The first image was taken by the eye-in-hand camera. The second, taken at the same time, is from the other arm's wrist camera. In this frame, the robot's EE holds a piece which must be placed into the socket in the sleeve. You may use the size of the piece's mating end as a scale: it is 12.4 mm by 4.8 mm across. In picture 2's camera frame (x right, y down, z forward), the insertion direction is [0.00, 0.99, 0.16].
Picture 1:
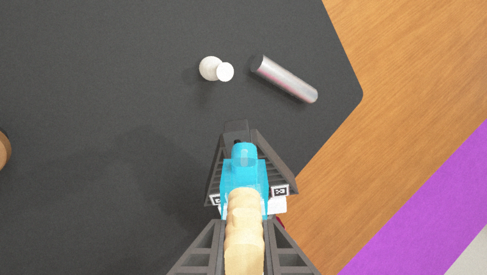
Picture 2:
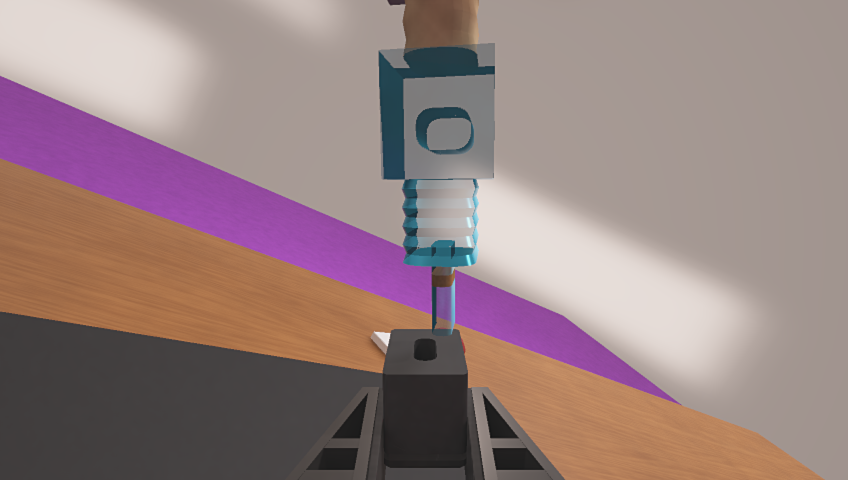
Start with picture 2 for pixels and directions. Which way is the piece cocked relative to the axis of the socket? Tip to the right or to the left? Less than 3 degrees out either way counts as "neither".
neither

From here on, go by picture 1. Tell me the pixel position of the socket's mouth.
(238, 147)

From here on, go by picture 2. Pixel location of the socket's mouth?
(425, 348)

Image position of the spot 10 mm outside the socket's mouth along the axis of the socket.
(425, 310)

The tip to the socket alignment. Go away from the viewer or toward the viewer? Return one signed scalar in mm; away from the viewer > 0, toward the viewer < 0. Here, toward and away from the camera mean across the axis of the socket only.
-1

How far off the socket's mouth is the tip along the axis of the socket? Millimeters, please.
5 mm

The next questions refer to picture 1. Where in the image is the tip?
(244, 148)

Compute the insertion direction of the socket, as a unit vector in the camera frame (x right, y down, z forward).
[-0.02, -0.45, 0.89]

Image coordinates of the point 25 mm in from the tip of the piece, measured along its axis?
(244, 166)

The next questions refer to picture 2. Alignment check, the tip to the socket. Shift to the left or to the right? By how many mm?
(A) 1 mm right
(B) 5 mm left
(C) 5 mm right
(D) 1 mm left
B

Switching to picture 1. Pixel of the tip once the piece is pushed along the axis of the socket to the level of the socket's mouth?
(244, 145)

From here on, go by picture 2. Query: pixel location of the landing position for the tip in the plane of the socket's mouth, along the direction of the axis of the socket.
(443, 347)

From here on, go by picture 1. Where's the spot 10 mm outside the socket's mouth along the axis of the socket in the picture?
(238, 153)

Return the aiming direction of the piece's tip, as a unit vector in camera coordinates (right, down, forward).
[0.00, -0.42, 0.91]

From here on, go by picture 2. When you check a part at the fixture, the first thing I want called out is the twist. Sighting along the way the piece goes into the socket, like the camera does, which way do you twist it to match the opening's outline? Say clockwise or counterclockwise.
counterclockwise

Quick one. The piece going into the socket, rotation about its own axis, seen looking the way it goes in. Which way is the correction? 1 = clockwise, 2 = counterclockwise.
2

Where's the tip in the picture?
(443, 327)

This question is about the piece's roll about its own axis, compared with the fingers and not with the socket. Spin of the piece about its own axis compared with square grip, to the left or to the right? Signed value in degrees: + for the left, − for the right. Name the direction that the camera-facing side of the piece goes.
0

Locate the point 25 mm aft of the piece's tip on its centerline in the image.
(443, 228)

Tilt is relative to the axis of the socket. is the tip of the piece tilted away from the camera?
no

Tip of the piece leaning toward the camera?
Yes

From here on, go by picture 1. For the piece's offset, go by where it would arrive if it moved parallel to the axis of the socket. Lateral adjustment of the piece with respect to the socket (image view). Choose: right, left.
Left

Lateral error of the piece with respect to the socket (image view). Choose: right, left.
Right
